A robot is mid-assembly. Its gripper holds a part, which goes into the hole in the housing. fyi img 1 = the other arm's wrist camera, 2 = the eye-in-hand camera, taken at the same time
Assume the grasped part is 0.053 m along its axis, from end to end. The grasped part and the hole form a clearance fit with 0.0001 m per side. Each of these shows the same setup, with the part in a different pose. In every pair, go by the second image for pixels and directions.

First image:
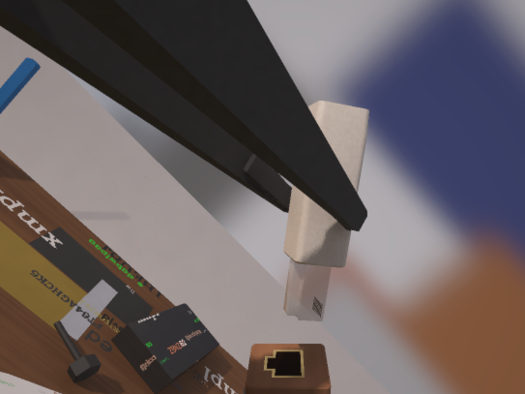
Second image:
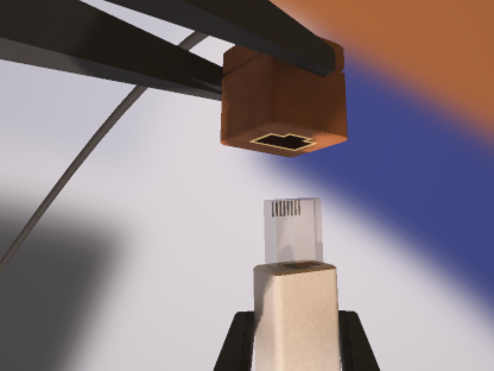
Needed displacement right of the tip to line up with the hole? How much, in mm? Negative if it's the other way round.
-2
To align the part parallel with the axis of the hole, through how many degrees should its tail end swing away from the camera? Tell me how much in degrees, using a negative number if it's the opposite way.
-11
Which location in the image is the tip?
(292, 199)
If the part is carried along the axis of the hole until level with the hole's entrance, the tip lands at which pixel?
(291, 150)

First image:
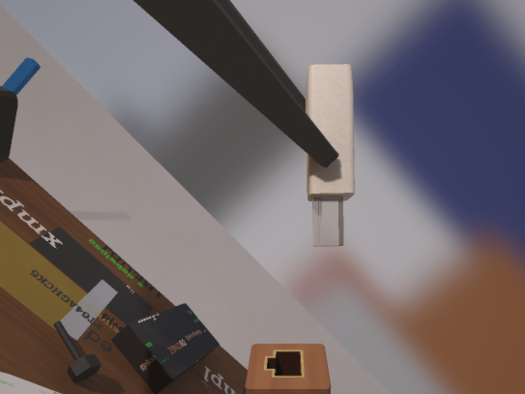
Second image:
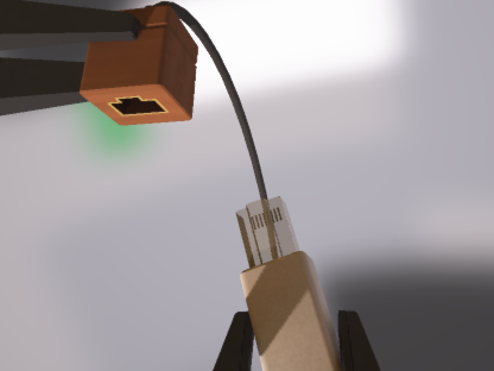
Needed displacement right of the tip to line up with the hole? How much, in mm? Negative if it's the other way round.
-32
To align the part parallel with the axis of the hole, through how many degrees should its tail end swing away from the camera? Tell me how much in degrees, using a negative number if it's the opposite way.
8
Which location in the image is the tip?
(260, 206)
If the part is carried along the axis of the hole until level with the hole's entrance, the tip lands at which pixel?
(263, 120)

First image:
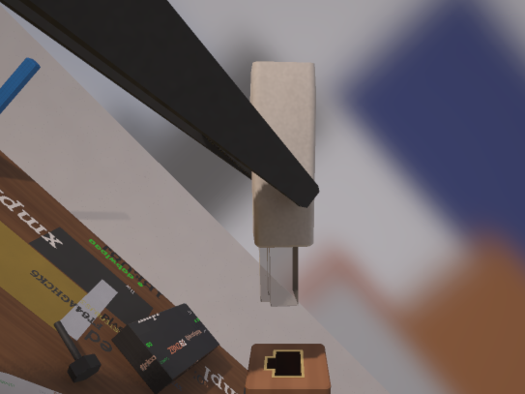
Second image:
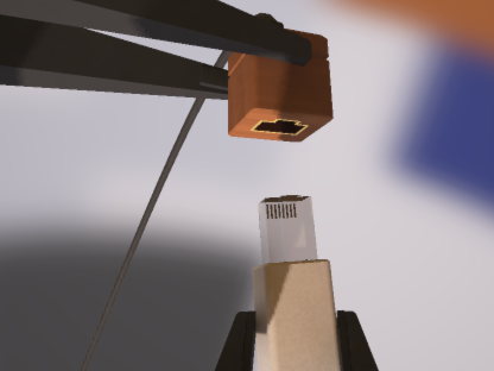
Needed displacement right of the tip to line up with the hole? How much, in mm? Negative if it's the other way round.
-1
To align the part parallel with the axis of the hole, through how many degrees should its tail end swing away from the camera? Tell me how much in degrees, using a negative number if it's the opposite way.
-1
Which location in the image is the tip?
(284, 199)
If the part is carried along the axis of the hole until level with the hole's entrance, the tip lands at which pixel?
(281, 125)

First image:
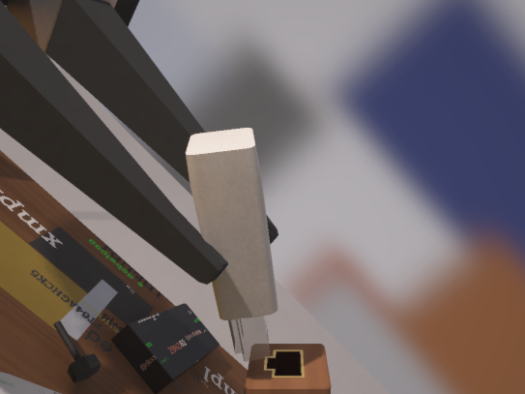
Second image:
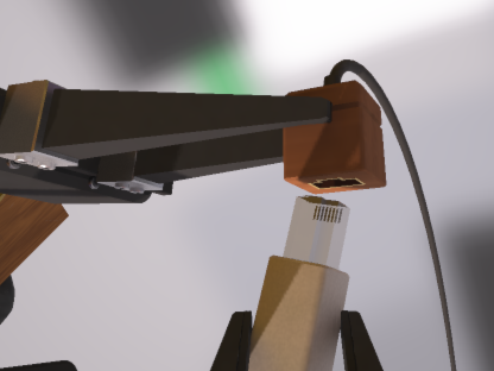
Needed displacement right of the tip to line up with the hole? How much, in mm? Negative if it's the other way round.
3
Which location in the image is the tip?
(323, 201)
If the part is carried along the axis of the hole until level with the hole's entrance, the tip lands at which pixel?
(322, 177)
